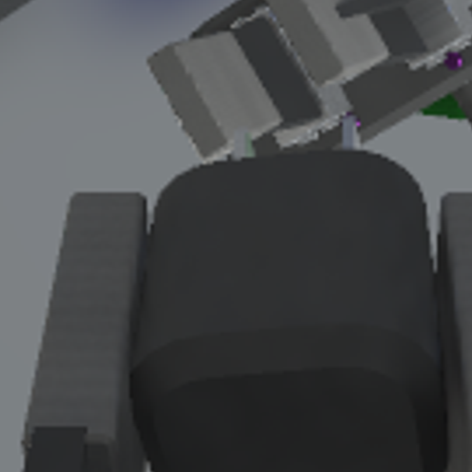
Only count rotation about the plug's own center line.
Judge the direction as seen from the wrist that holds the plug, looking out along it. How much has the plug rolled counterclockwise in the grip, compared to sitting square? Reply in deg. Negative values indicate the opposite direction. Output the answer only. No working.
+9
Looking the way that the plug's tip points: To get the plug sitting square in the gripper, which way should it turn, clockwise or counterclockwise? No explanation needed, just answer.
Clockwise
